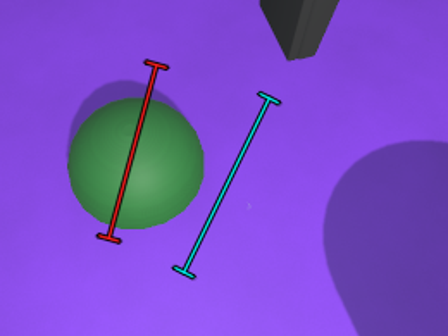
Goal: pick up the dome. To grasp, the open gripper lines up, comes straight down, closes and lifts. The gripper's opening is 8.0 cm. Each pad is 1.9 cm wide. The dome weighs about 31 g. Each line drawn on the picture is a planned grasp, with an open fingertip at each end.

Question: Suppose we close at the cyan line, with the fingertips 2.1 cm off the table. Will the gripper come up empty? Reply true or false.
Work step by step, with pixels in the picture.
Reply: Open fingertips: (183, 272) and (269, 98)
Way in: clear.
Between the pads: nothing. They close 1.2 cm to the side of it.
Answer: true
